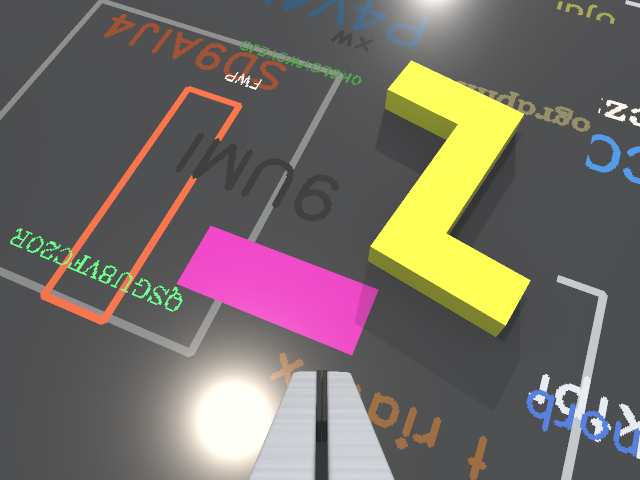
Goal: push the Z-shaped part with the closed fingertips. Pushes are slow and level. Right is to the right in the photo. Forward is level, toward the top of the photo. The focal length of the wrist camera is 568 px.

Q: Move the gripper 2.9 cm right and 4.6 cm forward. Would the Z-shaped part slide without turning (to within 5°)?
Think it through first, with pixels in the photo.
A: The push goes from [321, 379] to [412, 237].
In the photo, it goes mostly up.
The center of mass is at [449, 184].
The push's line passes through the center of mass.
Pushing up, through the center of mass, slides it with almost no turn.
Answer: Yes.
